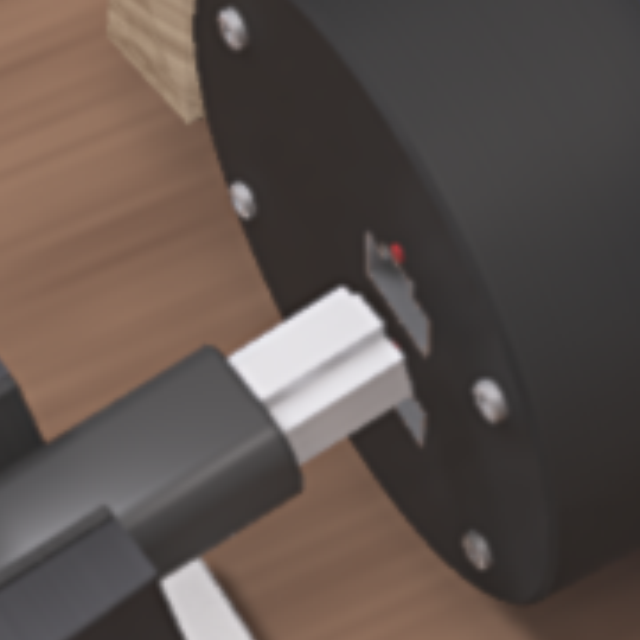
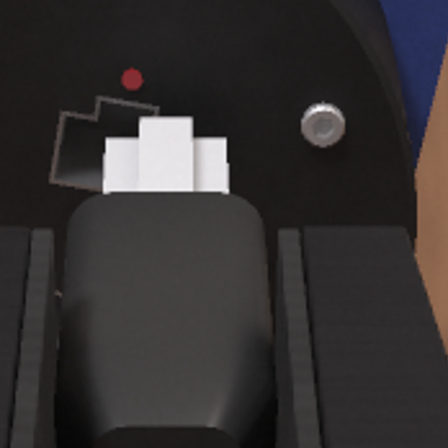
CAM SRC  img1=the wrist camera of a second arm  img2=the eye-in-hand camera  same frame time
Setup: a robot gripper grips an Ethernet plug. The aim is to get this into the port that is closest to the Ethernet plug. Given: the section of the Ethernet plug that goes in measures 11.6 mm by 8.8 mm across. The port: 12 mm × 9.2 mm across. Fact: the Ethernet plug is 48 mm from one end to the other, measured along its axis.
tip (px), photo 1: (379, 339)
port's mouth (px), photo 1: (397, 295)
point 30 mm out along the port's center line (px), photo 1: (147, 420)
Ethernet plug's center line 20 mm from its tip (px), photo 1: (218, 440)
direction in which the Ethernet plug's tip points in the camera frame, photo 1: [0.83, -0.53, 0.16]
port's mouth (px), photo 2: (118, 158)
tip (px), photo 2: (165, 167)
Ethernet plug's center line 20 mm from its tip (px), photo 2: (165, 276)
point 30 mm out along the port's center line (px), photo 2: (98, 291)
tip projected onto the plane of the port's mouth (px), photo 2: (167, 147)
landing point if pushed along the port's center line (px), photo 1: (420, 318)

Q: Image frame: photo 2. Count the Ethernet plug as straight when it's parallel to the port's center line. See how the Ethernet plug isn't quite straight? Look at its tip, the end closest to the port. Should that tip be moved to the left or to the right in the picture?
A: Right

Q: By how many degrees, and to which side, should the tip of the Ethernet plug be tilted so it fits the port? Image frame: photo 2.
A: 2.8° to the right

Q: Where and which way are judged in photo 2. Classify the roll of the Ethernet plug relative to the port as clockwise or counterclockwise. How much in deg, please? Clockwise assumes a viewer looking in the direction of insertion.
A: 9.9° counterclockwise

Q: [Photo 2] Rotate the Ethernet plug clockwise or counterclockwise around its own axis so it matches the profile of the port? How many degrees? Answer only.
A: 9.9° clockwise

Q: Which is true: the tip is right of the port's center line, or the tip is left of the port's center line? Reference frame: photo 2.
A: right

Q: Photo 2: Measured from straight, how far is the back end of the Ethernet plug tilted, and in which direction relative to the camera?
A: 5.8°, away from the camera

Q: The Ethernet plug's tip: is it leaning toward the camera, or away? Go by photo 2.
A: toward

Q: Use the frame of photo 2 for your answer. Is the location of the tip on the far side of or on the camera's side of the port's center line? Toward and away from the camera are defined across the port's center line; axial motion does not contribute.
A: camera's side

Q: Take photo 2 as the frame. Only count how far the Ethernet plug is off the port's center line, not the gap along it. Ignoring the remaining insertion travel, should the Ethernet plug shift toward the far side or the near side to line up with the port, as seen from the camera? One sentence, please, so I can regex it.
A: It should shift toward the far side.

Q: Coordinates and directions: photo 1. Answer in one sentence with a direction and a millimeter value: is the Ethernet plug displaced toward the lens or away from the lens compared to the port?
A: It is displaced 3.9 mm toward the lens.

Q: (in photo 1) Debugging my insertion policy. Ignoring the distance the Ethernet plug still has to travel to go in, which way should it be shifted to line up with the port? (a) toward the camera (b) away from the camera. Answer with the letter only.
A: b
